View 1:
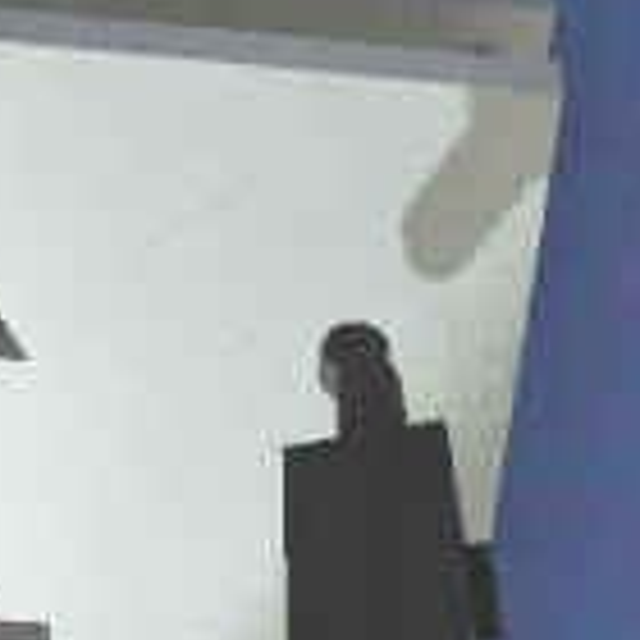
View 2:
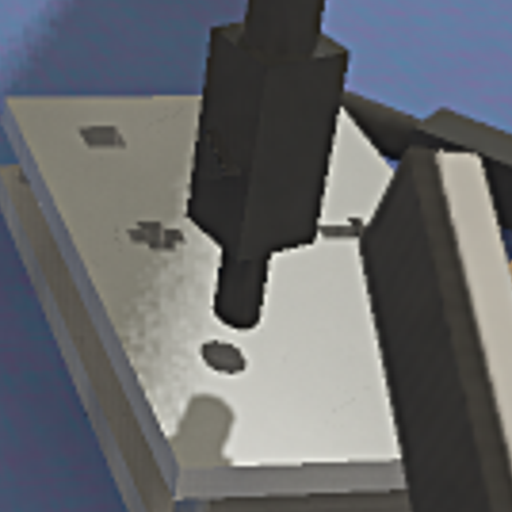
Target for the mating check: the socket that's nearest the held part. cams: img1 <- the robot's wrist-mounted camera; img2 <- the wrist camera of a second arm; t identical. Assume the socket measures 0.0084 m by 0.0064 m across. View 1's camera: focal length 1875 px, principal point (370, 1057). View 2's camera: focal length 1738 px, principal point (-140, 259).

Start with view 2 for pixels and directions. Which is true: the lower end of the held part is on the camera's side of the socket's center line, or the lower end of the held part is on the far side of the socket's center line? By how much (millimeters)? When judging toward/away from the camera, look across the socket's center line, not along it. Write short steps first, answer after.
View 2: tip at (235, 316), socket at (223, 357)
View 1: tip at (370, 393), socket at (354, 364)
Let g be the gap along the axis, d the offset away from view 2's camera, and s the offset to the right in view 2
s ≈ 0.5 mm
In view 2 it looks 6.2 mm out along the axis: 0.83 g + 0.55 d = 6.2
In view 1 it looks 1.4 mm across the axis (right is positive): -0.48 d - 0.88 s = 1.4
Solving: g = 10.0 mm, d = -3.8 mm
=> 3.8 mm to the camera's side

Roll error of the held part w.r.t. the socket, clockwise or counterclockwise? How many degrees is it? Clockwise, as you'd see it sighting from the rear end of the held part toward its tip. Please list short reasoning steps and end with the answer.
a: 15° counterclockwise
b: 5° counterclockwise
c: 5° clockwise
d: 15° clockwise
Across its tip, its midline runs from (219, 320) to (252, 311)
Matched to the socket, that would run from (217, 317) to (254, 314)
So it's rolled about 15° counterclockwise
=> a

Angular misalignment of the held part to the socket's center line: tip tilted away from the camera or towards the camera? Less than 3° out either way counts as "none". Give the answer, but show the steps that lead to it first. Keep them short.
Tip at (235, 316)
30 mm back along its center line: (264, 134)
If it were straight, that would be at (277, 134)
The difference has a component of 2.3 px towards the camera
At about 3.3 px/mm, that's 2.3 / 3.3 = 0.7 mm
Its rear end leans asin(0.7 / 30) = 1° that way, so its tip points away from the camera
=> none

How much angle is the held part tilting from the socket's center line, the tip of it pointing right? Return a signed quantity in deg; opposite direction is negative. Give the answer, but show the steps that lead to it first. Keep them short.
Tip at (235, 316)
30 mm back along its center line: (264, 134)
If it were straight, that would be at (277, 134)
The difference has a component of 11.8 px left
At about 7.53 px/mm, that's 11.8 / 7.53 = 1.6 mm
Its rear end leans asin(1.6 / 30) = 3° that way, so its tip points right
=> 3
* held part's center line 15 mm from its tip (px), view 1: (377, 502)
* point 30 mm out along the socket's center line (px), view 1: (347, 577)
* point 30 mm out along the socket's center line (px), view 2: (262, 184)
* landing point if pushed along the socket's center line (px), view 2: (223, 371)
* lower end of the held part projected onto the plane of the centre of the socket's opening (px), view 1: (371, 328)

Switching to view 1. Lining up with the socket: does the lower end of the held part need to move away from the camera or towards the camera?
away
